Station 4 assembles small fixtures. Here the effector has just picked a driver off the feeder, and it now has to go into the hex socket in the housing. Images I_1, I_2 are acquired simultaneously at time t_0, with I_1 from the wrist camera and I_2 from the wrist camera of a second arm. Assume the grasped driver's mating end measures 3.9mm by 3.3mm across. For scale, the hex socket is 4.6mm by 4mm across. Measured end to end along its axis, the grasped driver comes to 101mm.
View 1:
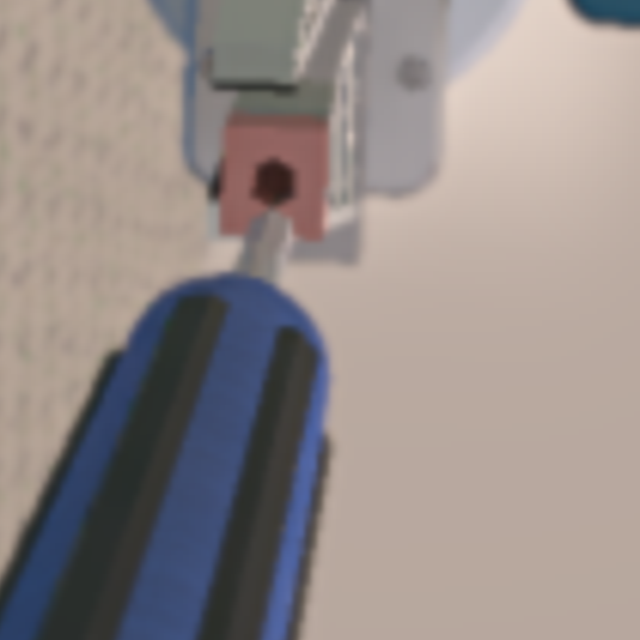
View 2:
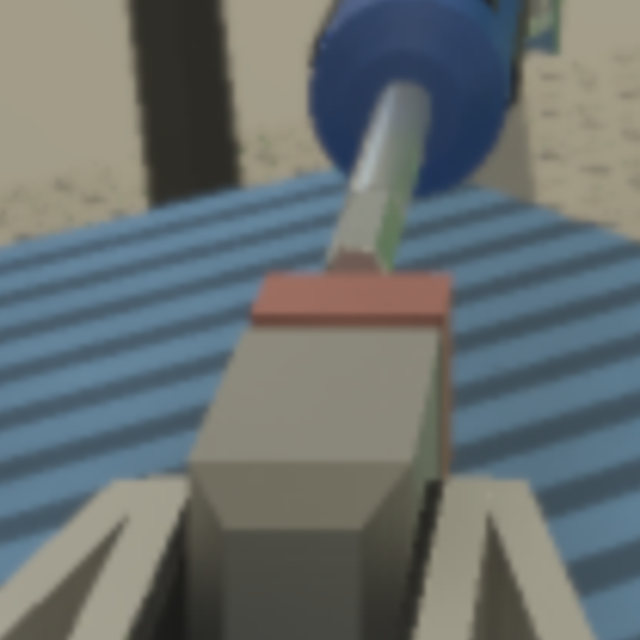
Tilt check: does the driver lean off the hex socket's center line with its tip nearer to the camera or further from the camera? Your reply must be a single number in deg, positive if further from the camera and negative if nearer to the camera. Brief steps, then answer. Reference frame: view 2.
Tip at (355, 276)
50 mm back along its center line: (422, 47)
If it were straight, that would be at (433, 38)
The difference has a component of 12.4 px further from the camera
At about 13.13 px/mm, that's 12.4 / 13.13 = 0.9 mm
Its rear end leans asin(0.9 / 50) = 1° that way, so its tip points nearer to the camera
Answer: -1
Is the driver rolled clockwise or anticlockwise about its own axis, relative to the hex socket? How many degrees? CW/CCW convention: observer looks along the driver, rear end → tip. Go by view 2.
anticlockwise, 2°
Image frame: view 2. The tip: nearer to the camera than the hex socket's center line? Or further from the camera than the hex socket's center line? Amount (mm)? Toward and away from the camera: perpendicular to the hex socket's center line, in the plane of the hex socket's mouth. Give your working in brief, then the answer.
View 2: tip at (355, 276), hex socket at (360, 360)
View 1: tip at (271, 230), hex socket at (273, 183)
Let g be the gap along the axis, d the offset away from view 2's camera, and s the offset to the right in view 2
s ≈ -1.6 mm
In view 2 it looks 4.1 mm out along the axis: 0.38 g - 0.92 d - 0.01 s = 4.1
In view 1 it looks 3.7 mm out along the axis: 0.24 g + 0.5 d - 0.83 s = 3.7
Solving: g = 10.3 mm, d = -0.2 mm
Answer: nearer, 0.2 mm
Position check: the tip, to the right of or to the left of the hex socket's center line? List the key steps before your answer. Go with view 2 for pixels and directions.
Tip at (355, 276), hex socket at (360, 360)
Gap along the axis ≈ 10.2 mm
Pushed straight in, it lands at (331, 348)
Its miss has a component of 30.8 px to the left
Scale that way ≈ 19.42 px/mm
Offset = 30.8 / 19.42 = 1.6 mm
Answer: left
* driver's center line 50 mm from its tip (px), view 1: (201, 452)
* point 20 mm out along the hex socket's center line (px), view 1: (255, 243)
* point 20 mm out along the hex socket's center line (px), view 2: (399, 227)
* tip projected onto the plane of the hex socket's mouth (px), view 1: (279, 200)
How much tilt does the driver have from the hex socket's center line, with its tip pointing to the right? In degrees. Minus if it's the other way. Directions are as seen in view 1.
1
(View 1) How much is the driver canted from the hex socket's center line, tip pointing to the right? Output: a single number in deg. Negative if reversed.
1
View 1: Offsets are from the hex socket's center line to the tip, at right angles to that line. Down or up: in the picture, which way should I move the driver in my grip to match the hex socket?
up
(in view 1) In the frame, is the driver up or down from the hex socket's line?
It's down from the line in the frame.
